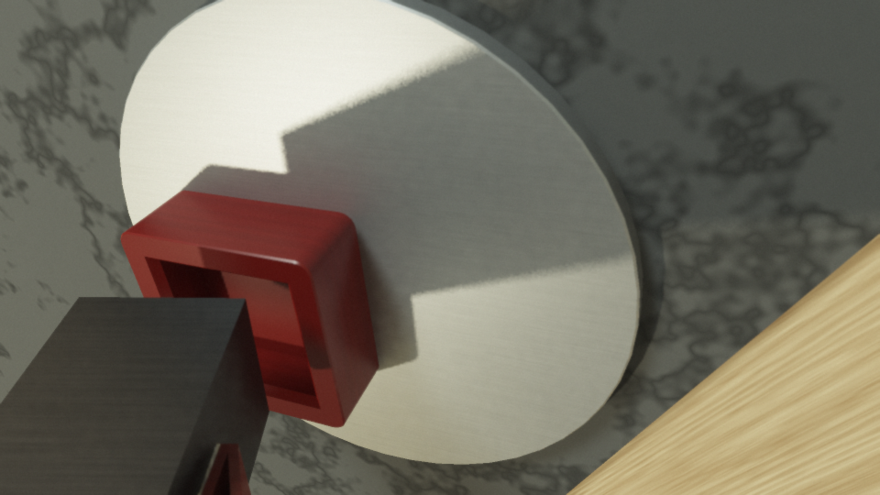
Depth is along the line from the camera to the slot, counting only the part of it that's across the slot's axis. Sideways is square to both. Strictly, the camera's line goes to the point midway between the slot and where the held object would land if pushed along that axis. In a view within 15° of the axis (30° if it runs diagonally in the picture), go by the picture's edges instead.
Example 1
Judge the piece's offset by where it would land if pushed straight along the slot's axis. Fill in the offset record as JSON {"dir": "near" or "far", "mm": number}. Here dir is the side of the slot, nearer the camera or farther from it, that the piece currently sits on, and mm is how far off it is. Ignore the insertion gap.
{"dir": "near", "mm": 5.6}
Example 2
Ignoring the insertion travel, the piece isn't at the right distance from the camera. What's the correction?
Move it farther from the camera.
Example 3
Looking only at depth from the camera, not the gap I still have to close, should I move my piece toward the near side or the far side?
Toward the far side.
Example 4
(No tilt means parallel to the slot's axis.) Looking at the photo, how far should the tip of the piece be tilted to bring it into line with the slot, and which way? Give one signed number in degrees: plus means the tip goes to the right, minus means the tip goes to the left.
15°
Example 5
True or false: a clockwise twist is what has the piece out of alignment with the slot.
True
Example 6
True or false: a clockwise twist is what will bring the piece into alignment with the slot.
False
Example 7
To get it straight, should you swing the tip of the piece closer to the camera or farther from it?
closer
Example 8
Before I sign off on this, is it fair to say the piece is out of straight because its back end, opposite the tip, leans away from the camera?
No
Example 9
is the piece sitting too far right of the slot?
no
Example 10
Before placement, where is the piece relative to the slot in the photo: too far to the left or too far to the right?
It's too far to the left.
